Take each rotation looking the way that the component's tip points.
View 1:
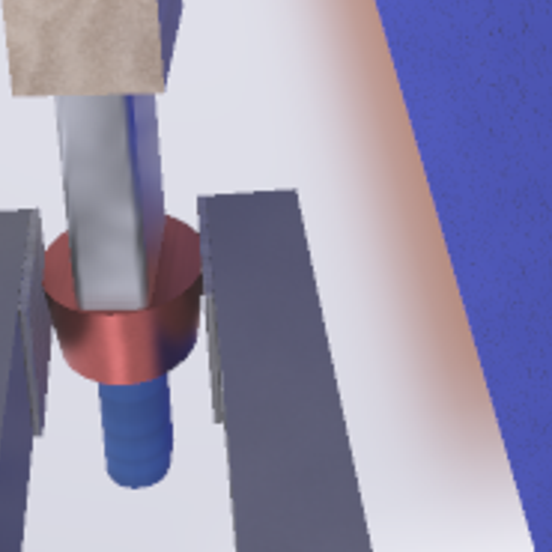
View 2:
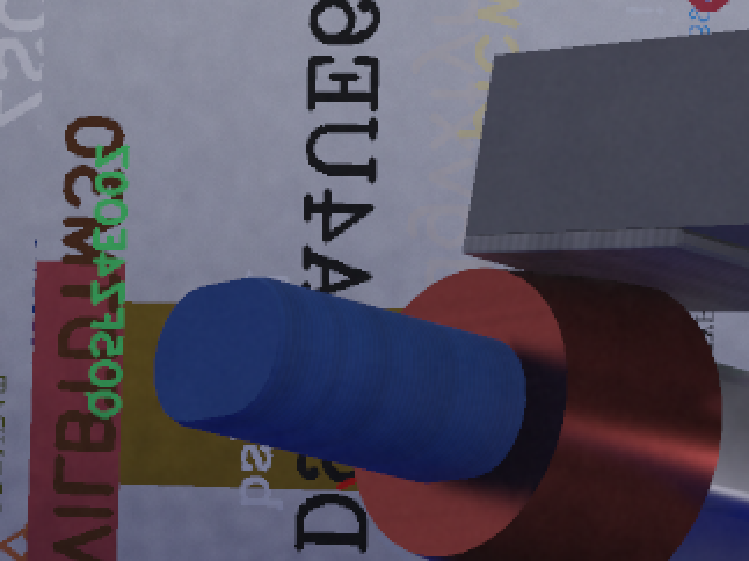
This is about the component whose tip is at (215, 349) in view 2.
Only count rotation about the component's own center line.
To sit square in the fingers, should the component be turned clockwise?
no
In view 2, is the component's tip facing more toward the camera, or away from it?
toward
